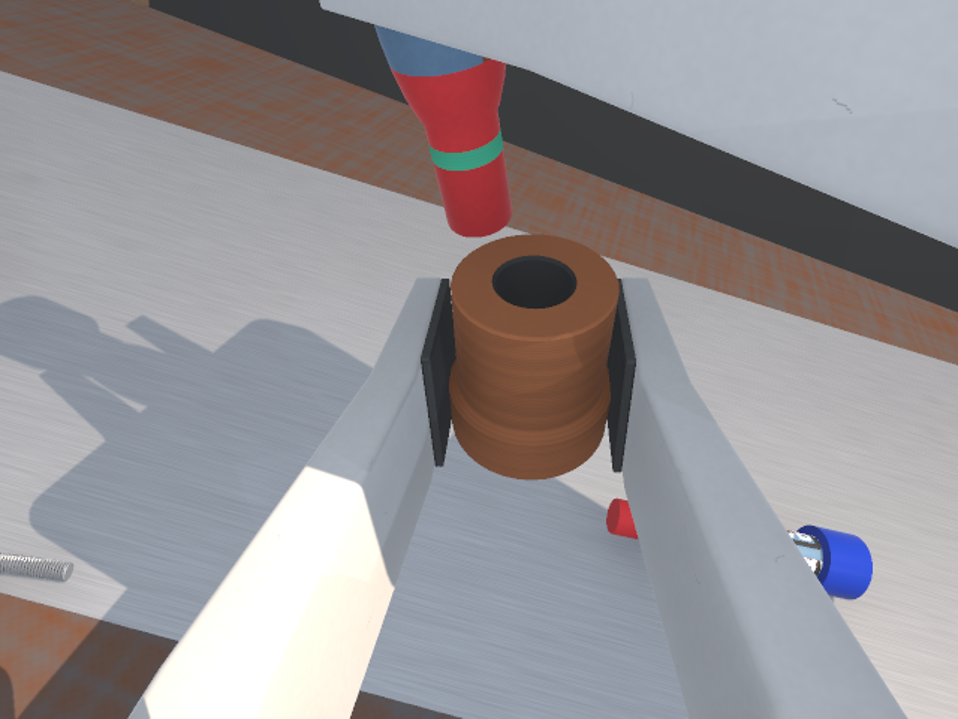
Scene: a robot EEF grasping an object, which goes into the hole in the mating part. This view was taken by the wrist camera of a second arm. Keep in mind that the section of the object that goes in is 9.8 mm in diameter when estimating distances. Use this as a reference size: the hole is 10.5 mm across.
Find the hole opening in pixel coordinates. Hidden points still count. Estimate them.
(534, 280)
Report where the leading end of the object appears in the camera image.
(480, 218)
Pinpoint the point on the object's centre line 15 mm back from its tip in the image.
(461, 123)
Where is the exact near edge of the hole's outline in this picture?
(535, 306)
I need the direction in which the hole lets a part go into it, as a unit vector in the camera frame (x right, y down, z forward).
[0.03, 0.70, 0.72]
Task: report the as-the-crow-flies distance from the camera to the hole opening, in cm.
8.3 cm
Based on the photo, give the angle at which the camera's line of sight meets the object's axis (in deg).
55
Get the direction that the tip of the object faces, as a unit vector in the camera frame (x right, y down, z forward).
[0.16, 0.66, 0.74]
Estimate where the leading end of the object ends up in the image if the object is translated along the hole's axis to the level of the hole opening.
(480, 222)
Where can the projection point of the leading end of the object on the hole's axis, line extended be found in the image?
(534, 276)
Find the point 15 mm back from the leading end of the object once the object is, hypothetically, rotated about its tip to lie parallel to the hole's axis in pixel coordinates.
(477, 120)
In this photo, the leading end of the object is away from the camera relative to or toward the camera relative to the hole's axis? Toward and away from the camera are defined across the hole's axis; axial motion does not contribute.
away
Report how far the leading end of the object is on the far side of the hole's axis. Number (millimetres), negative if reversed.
13.9
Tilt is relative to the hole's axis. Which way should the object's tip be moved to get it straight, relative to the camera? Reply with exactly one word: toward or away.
toward
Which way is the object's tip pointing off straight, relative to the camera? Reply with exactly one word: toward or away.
away
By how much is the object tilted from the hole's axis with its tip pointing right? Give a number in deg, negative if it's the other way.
8
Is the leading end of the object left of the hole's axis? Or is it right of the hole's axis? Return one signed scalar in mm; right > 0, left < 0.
-7.7
